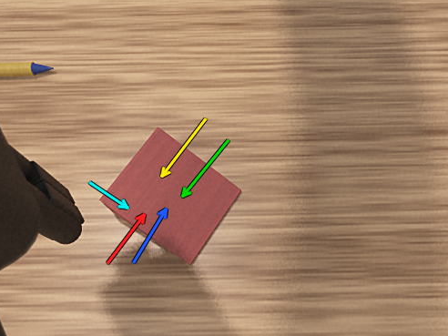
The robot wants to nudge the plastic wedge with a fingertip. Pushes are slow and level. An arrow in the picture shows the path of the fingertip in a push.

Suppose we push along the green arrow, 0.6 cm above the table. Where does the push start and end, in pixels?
From (227, 140) to (182, 196)

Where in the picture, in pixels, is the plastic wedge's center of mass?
(164, 190)

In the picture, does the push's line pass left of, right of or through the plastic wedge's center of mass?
Right of it

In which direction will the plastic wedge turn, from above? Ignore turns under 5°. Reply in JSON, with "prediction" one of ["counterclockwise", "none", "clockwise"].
{"prediction": "clockwise"}
